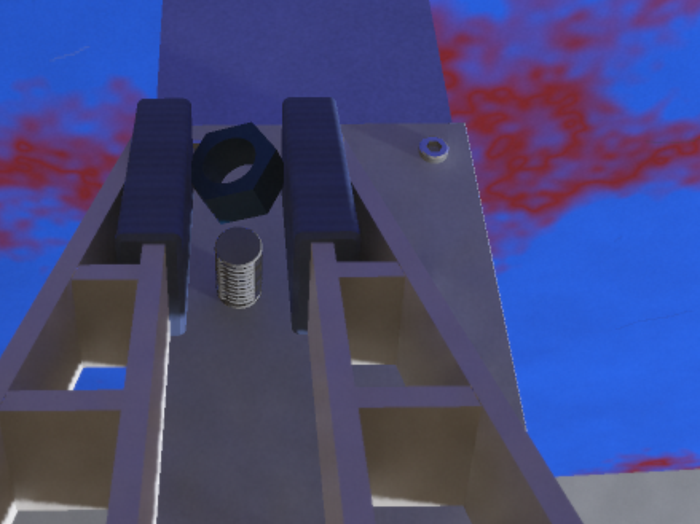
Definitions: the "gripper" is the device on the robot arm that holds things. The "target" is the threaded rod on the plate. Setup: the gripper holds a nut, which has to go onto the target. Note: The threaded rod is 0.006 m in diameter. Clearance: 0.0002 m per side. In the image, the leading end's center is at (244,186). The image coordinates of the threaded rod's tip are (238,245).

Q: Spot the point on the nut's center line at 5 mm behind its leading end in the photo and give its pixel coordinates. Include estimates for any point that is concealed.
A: (229,160)
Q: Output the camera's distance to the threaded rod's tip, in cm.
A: 12.0 cm
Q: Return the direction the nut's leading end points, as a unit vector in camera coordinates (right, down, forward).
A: [0.35, 0.61, 0.71]
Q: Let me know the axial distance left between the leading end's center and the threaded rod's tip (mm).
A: 10.2 mm
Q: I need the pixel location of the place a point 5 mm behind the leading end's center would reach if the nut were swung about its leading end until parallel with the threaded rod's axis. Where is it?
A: (244,159)
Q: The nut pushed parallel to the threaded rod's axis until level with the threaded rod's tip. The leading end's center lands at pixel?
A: (244,236)
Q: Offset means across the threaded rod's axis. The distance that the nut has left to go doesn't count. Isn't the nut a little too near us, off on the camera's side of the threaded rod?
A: No
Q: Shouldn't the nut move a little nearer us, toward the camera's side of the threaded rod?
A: Yes
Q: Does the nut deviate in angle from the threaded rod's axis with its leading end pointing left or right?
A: right
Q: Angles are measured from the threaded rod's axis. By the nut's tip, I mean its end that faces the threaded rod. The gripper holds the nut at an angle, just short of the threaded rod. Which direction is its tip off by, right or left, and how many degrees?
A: Right, 20 degrees
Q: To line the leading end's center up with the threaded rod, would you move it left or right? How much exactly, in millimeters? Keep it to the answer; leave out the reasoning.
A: left, 0.7 mm
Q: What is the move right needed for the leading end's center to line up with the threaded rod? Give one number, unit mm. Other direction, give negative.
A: -0.7
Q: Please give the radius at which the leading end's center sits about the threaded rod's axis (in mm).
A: 1.6 mm
